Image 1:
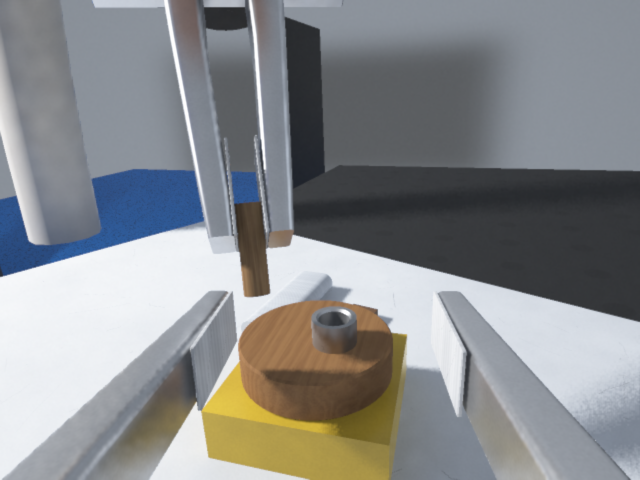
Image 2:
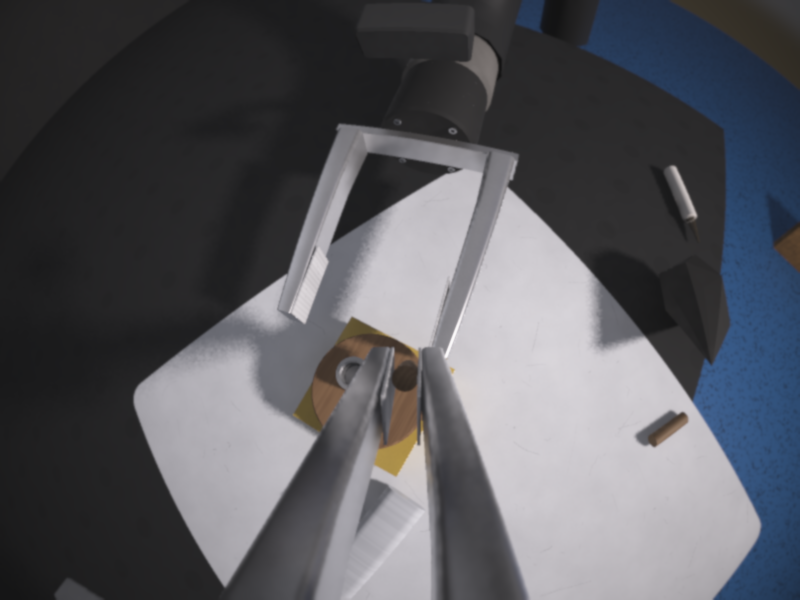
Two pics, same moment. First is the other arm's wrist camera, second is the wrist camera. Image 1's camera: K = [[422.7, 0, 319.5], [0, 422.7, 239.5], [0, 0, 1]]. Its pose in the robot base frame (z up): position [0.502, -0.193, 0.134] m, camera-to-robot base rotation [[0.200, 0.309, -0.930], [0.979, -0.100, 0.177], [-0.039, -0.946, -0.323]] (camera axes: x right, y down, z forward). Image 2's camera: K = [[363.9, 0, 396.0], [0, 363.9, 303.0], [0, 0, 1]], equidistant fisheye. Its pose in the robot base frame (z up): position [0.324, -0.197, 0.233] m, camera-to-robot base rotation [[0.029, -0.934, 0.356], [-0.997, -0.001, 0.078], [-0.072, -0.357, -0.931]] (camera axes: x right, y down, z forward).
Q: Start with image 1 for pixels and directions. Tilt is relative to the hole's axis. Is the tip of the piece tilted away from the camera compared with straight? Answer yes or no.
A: no
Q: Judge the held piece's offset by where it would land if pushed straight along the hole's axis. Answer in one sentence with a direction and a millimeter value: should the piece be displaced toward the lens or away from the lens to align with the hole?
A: It should be displaced 3 mm away from the lens.
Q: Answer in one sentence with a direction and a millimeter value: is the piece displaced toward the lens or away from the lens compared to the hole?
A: It is displaced 3 mm toward the lens.
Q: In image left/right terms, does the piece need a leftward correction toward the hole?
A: No
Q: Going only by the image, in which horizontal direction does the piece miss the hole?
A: Leftward
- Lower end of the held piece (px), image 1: (257, 294)
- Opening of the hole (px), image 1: (333, 317)
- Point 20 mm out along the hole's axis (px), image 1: (332, 270)
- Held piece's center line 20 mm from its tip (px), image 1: (251, 241)
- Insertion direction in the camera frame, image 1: [0.04, 0.95, 0.32]
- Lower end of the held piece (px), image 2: (408, 370)
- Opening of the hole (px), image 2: (352, 373)
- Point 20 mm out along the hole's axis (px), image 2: (344, 366)
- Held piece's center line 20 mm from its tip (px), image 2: (406, 374)
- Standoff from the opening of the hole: 14 mm
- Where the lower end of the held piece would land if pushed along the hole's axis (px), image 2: (409, 375)
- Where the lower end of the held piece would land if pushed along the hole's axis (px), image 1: (260, 326)
